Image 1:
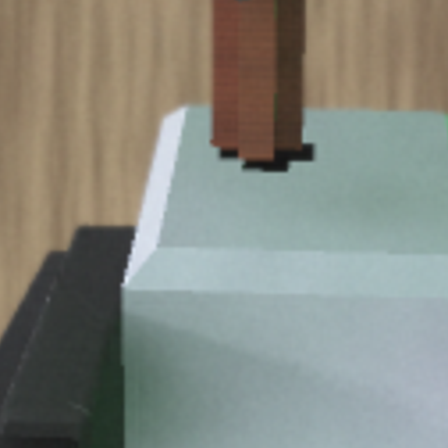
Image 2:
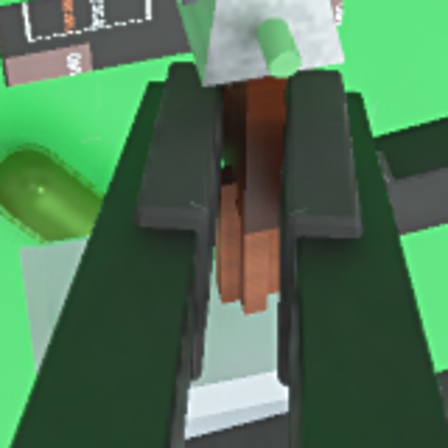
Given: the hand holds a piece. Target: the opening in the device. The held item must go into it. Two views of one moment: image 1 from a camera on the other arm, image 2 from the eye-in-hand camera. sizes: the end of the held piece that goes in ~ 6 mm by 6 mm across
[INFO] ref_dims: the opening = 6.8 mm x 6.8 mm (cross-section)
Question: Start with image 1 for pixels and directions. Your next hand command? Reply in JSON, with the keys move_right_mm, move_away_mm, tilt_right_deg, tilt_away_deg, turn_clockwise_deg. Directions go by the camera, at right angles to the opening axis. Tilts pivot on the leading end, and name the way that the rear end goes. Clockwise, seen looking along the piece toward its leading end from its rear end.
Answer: {"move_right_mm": 0.7, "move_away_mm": 11.2, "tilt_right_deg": 0, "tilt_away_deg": -1, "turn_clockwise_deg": 1}
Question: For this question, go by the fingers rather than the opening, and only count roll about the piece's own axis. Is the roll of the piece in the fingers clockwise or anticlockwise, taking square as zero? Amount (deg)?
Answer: 16.6° anticlockwise
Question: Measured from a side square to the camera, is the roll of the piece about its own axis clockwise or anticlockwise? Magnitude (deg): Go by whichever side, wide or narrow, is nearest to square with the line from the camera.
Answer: 1.6° clockwise
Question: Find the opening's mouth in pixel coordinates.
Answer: (267, 151)
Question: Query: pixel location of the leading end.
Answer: (257, 142)
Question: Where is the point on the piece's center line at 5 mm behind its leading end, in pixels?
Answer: (258, 70)
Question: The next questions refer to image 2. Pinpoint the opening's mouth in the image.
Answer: (137, 339)
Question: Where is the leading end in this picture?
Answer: (247, 289)
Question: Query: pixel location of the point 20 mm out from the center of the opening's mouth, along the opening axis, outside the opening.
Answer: (131, 215)
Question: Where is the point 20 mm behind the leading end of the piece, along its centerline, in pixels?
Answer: (250, 158)
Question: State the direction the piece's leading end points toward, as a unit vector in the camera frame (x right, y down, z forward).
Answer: [-0.01, 0.76, 0.65]
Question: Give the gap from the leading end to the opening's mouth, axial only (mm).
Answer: 5.5
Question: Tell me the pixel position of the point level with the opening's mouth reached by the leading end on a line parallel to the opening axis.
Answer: (246, 321)
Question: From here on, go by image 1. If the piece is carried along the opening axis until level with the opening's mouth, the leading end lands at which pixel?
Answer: (256, 219)
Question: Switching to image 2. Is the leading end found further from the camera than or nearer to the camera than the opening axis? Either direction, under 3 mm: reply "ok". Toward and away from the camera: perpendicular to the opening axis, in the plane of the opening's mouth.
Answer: ok
